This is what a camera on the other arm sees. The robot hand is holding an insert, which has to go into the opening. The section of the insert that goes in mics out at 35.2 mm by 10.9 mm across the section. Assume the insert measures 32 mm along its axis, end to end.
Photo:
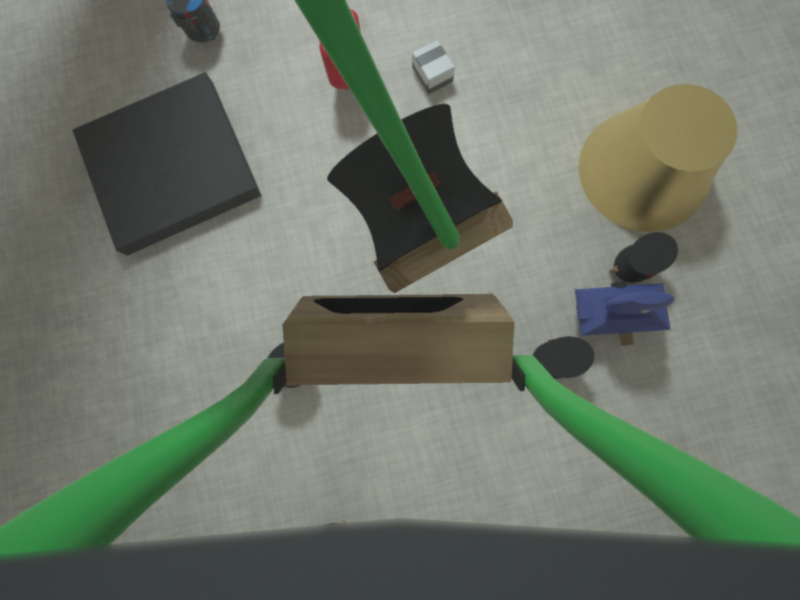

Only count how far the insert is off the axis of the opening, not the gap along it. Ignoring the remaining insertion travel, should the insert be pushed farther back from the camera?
No.
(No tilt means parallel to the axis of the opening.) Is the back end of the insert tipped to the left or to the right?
left
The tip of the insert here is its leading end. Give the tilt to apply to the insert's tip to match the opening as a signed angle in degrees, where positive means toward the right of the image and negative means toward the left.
-29°
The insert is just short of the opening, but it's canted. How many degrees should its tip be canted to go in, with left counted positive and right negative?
+29°
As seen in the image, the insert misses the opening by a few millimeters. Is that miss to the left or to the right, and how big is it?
To the right, 15.7 mm
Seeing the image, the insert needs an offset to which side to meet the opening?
The left
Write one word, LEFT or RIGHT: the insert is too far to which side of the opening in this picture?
RIGHT
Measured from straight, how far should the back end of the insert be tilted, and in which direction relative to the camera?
14°, toward the camera
